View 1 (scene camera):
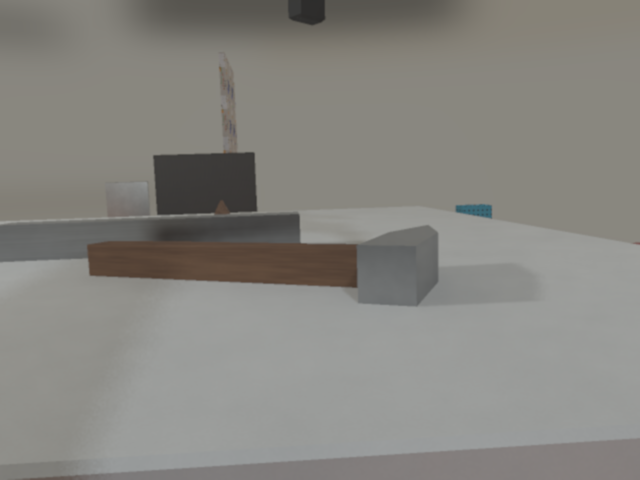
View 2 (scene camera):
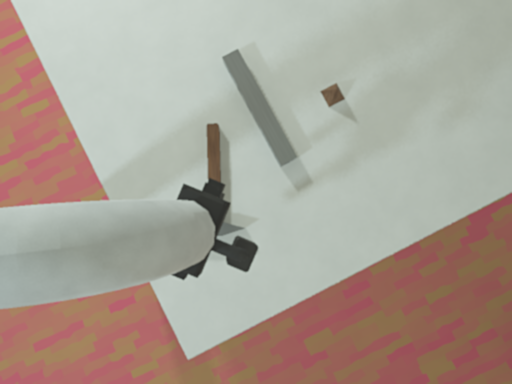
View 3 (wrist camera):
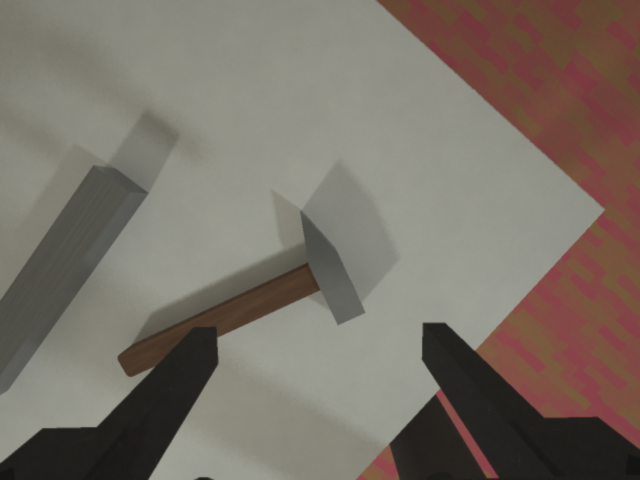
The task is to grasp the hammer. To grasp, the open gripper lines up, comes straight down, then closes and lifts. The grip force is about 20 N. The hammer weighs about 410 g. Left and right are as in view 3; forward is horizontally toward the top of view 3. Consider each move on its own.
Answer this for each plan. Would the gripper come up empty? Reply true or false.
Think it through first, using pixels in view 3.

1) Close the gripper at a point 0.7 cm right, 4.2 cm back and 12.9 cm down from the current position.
Open fingertips: [274, 323] and [379, 321]
Their height above the table: 0.7 cm
Way in: clear.
The fingers overlap it by 1.8 cm from their tips.
They only catch its edge, so the first finger pushes it aside.
Answer: true

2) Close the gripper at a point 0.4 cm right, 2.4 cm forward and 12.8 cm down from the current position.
Open fingertips: [269, 248] and [377, 246]
Their height above the table: 0.8 cm
Way in: clear.
The fingers overlap it by 1.7 cm from their tips.
Width at the pads: 2.7 cm
Once gripped, the pads press on it about 10° from head-on.
Weight: about 410 g
Center of mass: [318, 278], 2.6 cm horizontally from the middle of where it's gripped
The pads can hold that.
Answer: false

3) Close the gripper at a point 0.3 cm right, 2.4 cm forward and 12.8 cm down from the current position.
Open fingertips: [268, 248] and [376, 246]
Their height above the table: 0.8 cm
Way in: clear.
The fingers overlap it by 1.7 cm from their tips.
Width at the pads: 2.7 cm
Once gripped, the pads press on it about 10° from head-on.
Weight: about 410 g
Center of mass: [318, 278], 2.6 cm horizontally from the middle of where it's gripped
The pads can hold that.
Answer: false

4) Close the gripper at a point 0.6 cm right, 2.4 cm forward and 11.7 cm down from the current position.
Open fingertips: [270, 249] and [383, 247]
Their height above the table: 1.9 cm
Way in: clear.
The fingers overlap it by 0.6 cm from their tips.
Width at the pads: 2.6 cm
Once gripped, the pads press on it about 10° from head-on.
Weight: about 410 g
Center of mass: [318, 278], 2.6 cm horizontally from the middle of where it's gripped
The pads can hold that.
Answer: false

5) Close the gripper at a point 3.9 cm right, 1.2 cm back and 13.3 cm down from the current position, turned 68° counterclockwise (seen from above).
Open fingertips: [344, 333] and [383, 238]
Their height above the table: 0.2 cm
Way in: clear.
The fingers overlap it by 2.2 cm from their tips.
They meet a corner or a slope.
That's too steep for friction to hold.
Answer: true

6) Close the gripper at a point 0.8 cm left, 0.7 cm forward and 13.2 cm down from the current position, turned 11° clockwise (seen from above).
Open fingertips: [256, 257] and [361, 274]
Their height above the table: 0.3 cm
Way in: clear.
The fingers overlap it by 2.1 cm from their tips.
Width at the pads: 5.3 cm
Once gripped, the pads press on it about 10° from head-on.
Weight: about 410 g
Center of mass: [318, 278], 0.7 cm horizontally from the middle of where it's gripped
The pads can hold that.
Answer: false
